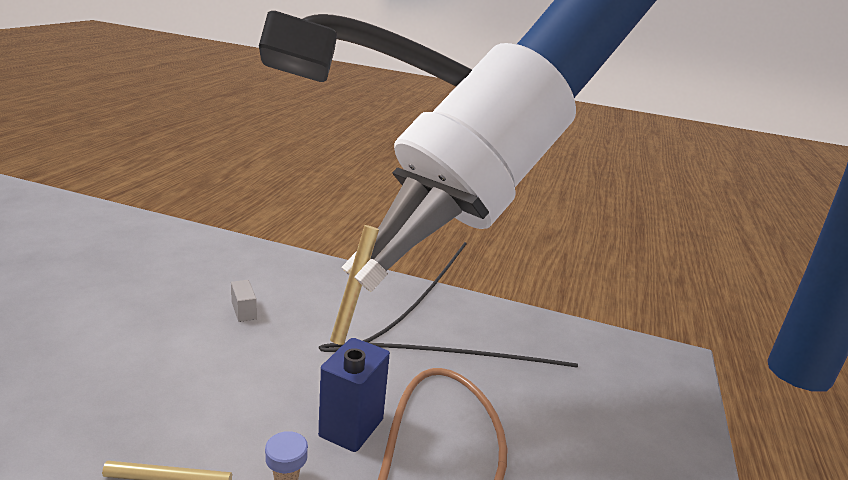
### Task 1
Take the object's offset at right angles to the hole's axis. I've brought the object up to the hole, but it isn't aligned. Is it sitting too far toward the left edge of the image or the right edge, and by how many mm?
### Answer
The left edge, 11 mm
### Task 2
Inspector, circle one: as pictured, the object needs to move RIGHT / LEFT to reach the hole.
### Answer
Right
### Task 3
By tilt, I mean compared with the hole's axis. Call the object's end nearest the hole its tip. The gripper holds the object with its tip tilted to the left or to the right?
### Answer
The tip is tilted to the left.
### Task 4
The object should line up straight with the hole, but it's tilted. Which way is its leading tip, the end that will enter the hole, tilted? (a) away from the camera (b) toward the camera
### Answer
b
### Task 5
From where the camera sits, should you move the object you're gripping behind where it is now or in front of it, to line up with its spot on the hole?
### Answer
Behind
